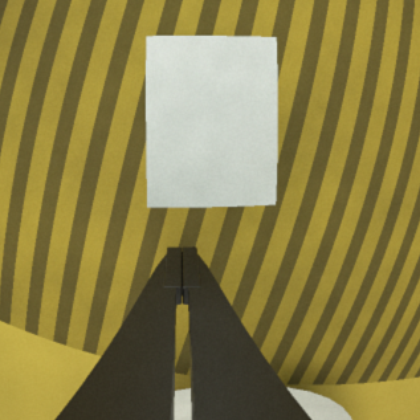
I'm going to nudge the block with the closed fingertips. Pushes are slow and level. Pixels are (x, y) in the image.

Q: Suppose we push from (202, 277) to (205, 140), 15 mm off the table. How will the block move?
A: It slides along with almost no turn.
